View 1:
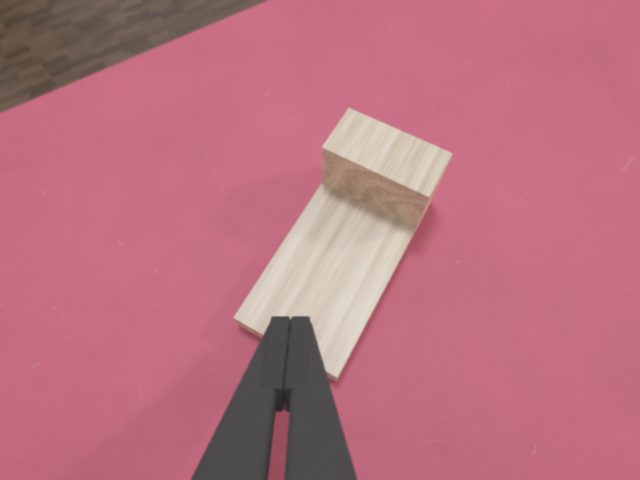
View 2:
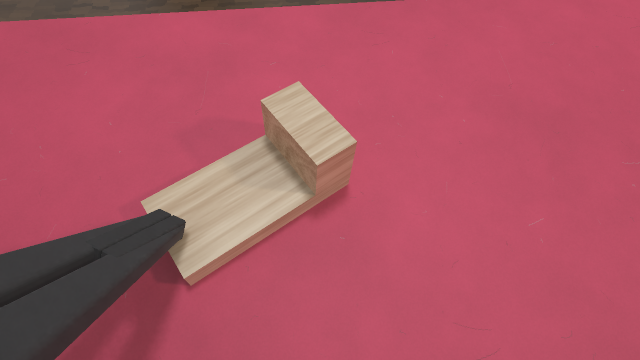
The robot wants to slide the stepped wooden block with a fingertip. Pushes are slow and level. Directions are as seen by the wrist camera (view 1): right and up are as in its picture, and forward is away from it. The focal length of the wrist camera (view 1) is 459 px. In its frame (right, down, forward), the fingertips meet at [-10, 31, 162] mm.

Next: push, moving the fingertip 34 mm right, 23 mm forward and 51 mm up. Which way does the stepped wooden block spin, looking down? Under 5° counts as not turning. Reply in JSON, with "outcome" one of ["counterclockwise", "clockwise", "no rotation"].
{"outcome": "no rotation"}

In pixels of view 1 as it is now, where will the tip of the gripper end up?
[377, 188]

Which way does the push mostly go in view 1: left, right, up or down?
up

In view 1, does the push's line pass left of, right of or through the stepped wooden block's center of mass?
Through it
